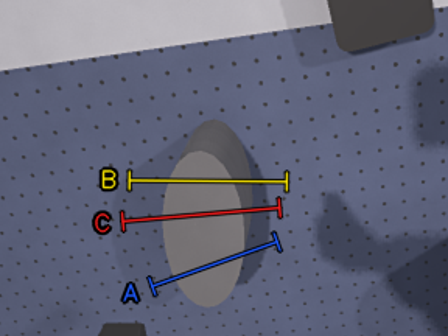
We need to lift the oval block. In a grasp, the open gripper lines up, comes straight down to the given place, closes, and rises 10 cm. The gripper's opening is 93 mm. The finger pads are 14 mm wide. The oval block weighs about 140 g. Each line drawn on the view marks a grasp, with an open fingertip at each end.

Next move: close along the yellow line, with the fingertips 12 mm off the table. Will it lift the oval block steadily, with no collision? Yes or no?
Yes
